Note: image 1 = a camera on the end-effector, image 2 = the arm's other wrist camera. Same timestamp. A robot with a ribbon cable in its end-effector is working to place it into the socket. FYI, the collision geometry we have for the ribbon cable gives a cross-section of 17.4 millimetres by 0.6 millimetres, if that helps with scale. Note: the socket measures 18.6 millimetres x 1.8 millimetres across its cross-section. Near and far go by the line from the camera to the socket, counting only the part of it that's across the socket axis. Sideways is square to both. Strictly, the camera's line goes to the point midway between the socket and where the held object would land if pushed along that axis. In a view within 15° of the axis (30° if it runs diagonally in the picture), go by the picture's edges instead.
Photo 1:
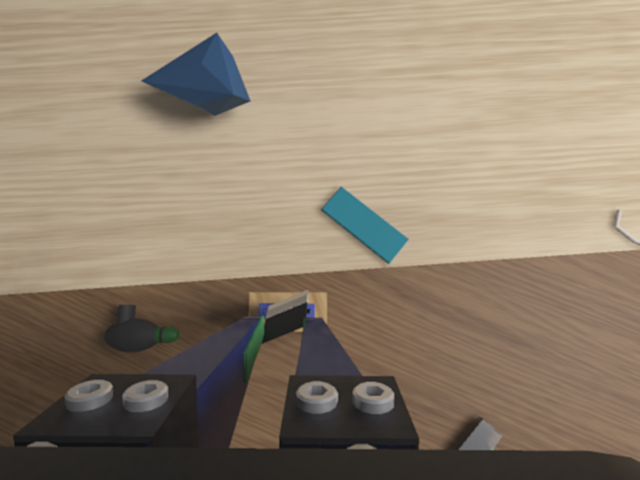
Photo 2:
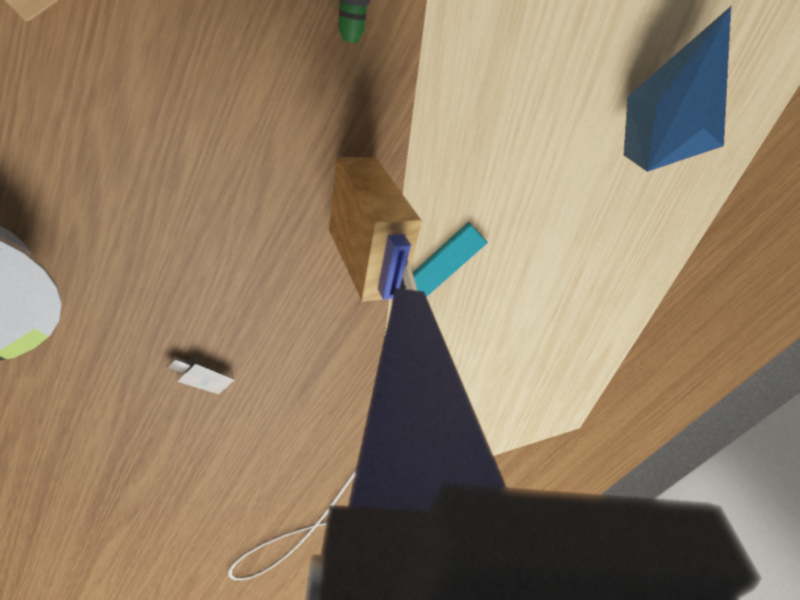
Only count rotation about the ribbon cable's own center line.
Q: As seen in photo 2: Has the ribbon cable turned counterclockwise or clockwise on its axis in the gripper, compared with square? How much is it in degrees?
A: Counterclockwise, 25°

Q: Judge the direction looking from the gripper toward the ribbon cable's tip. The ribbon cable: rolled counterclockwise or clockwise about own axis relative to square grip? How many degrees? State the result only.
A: Counterclockwise, 25°

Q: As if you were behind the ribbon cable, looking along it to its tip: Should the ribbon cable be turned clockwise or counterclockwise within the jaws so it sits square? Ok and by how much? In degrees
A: Clockwise, 25°

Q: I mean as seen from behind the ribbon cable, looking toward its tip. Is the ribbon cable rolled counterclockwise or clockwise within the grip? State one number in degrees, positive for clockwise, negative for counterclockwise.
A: -25
